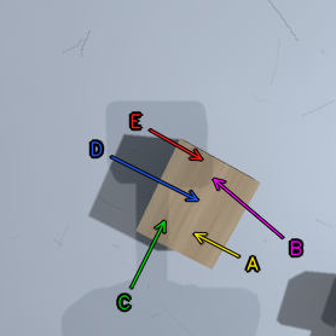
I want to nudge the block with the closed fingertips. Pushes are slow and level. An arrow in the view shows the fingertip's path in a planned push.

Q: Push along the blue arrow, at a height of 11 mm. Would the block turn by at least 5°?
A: No
